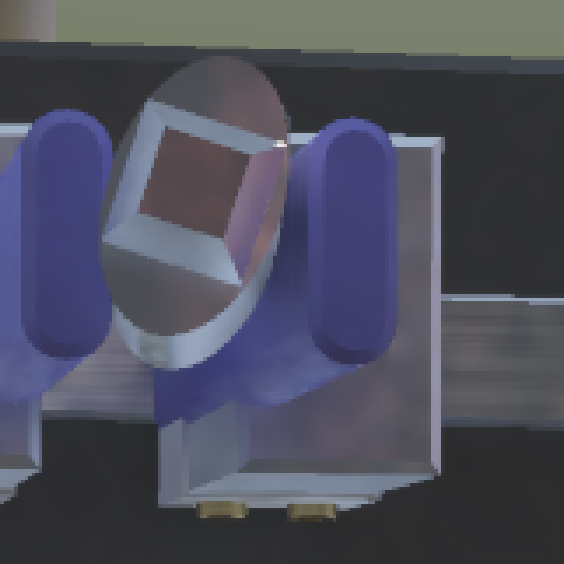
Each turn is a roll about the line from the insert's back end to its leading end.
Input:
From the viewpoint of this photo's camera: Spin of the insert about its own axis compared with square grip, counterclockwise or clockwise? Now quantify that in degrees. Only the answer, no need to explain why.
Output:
Clockwise, 17.8 degrees
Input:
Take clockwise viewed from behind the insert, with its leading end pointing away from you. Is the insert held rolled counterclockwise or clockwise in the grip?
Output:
Counterclockwise
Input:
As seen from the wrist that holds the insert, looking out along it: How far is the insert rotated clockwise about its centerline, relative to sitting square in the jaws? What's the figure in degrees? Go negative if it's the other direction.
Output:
-17.8
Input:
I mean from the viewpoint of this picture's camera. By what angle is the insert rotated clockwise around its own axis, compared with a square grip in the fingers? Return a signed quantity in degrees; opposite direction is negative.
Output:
17.8
